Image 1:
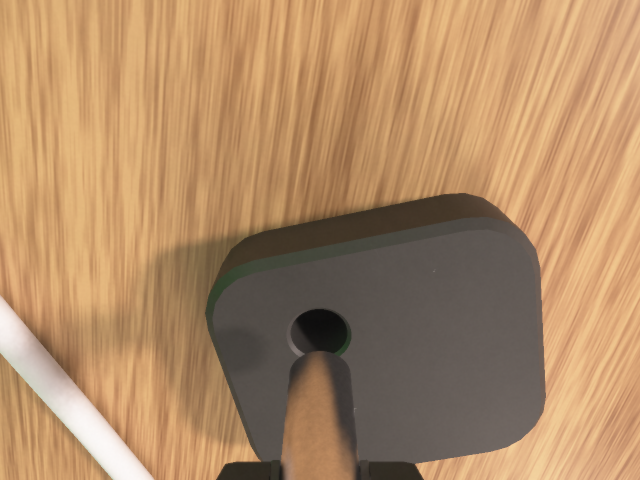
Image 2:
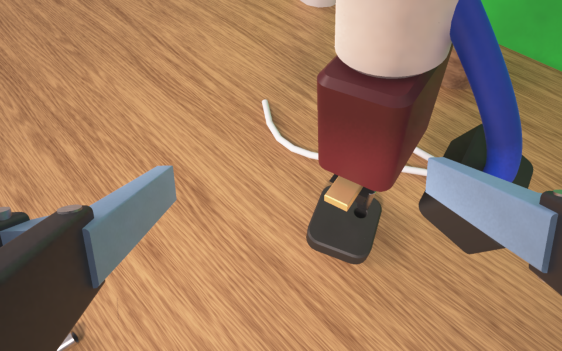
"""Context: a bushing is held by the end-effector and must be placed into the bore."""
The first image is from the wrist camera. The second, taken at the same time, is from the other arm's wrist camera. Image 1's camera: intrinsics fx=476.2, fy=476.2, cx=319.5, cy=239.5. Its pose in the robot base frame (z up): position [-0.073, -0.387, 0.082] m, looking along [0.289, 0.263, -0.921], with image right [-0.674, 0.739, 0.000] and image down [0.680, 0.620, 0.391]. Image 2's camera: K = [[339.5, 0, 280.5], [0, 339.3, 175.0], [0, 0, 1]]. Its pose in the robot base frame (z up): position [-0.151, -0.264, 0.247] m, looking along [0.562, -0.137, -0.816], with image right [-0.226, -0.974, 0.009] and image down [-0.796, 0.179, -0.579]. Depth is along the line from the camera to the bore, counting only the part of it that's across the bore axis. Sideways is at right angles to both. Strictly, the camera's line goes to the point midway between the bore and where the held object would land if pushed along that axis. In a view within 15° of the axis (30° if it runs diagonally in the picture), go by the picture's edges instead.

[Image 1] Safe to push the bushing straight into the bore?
Yes. It's lined up and straight, so guide it straight in.

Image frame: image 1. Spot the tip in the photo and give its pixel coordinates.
[320, 376]

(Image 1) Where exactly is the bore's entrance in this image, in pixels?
[319, 335]

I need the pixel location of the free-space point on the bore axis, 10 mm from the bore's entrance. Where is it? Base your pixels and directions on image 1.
[318, 374]

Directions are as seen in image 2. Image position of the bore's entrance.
[360, 212]

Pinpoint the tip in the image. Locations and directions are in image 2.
[363, 205]

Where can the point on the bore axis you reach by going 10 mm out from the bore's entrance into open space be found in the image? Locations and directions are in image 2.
[363, 205]

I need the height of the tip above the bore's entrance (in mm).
10.4

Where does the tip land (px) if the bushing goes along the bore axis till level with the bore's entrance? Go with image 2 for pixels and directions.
[360, 212]

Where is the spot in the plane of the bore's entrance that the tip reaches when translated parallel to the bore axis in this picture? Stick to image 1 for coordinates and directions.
[320, 336]
